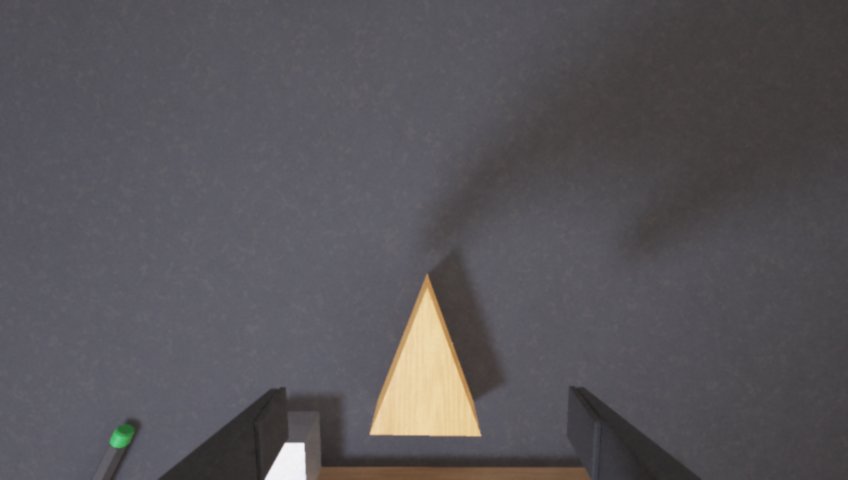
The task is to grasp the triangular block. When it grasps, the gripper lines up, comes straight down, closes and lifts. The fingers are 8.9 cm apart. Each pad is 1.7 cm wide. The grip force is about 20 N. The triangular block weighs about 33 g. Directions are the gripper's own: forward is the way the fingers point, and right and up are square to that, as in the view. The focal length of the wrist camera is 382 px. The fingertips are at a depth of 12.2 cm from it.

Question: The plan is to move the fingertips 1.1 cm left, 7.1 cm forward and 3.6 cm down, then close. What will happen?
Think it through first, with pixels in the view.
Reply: Open fingertips: [320, 396] and [492, 396]
Their height above the table: 1.1 cm
Way in: clear.
The fingers overlap it by 1.8 cm from their tips.
Width at the pads: 5.0 cm
Once gripped, the pads press on it about 5° from head-on.
Weight: about 33 g
Center of mass: [426, 372], 1.5 cm horizontally from the middle of where it's gripped
The pads can hold that.
Answer: It's held firmly, and lifts cleanly.

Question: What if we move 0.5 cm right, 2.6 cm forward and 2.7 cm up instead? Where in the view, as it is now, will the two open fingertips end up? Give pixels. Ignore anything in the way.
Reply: [321, 305] and [557, 304]

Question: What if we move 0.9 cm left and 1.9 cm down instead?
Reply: [263, 466] and [536, 465]

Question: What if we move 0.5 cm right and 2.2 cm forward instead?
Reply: [320, 378] and [558, 377]

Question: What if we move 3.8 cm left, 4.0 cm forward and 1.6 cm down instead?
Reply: [235, 392] and [442, 391]

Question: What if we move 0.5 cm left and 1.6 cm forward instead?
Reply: [288, 386] and [536, 385]

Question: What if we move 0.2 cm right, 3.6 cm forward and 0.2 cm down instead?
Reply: [325, 365] and [540, 364]

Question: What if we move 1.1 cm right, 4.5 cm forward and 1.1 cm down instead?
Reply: [350, 376] and [552, 375]
